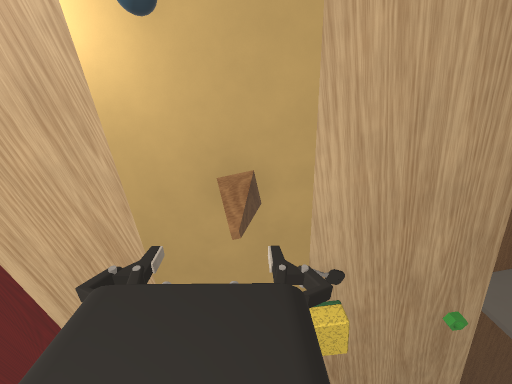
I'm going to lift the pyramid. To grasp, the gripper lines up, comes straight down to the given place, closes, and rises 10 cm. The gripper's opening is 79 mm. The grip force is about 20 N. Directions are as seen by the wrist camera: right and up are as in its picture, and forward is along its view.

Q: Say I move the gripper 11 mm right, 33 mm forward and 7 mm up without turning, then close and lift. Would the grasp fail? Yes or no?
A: Yes

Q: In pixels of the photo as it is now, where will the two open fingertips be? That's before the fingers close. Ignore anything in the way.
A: (191, 233) and (278, 233)

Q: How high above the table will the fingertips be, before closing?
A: 63 mm

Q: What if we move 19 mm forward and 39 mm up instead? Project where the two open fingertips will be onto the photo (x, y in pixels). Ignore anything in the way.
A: (173, 198) and (266, 199)

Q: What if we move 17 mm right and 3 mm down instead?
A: (186, 254) and (290, 254)

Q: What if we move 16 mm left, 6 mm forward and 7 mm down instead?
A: (146, 257) and (247, 257)

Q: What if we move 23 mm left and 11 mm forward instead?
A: (141, 246) and (239, 246)

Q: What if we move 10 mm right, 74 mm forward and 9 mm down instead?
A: (202, 240) and (273, 240)

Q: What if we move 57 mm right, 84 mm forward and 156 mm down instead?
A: (244, 366) and (313, 364)

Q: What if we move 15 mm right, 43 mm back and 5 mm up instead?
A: (158, 262) and (298, 261)

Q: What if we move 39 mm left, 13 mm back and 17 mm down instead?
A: (99, 279) and (213, 279)
